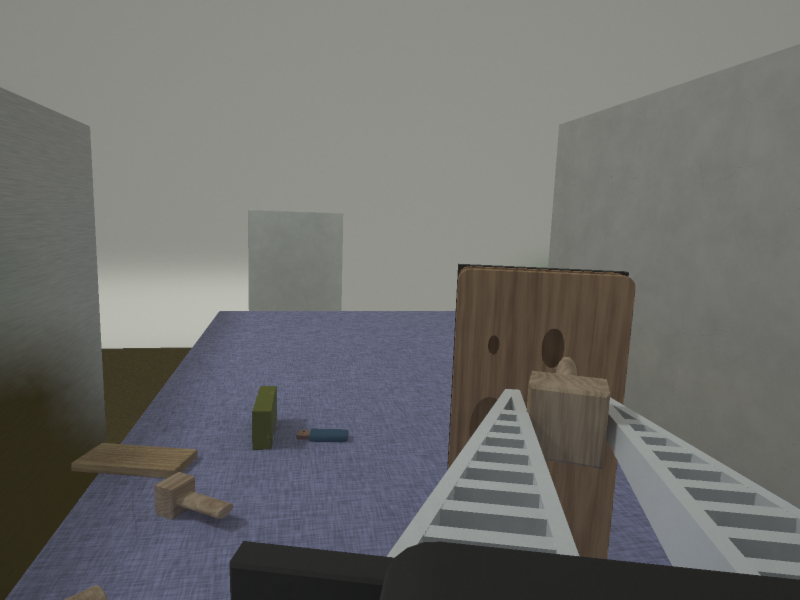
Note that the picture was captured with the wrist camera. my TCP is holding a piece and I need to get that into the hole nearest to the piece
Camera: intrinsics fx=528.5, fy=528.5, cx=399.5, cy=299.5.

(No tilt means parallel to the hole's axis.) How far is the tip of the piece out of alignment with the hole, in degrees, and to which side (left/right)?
10 degrees, right
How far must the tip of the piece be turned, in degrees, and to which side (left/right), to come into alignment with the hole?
10 degrees, left
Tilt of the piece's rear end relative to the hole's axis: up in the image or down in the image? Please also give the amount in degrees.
Up, 1°
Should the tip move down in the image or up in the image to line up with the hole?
Up
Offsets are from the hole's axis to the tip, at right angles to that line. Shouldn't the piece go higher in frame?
Yes
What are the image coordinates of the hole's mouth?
[553, 348]
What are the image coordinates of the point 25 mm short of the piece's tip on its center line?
[565, 395]
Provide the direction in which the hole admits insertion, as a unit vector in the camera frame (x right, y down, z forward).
[0.12, -0.15, 0.98]
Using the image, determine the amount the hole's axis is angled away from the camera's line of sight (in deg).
16°
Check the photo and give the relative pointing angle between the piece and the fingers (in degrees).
11°
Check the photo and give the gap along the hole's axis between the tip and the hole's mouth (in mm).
31.5 mm
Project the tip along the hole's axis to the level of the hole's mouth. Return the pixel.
[552, 355]
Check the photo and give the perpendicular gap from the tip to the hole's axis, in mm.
3.2 mm
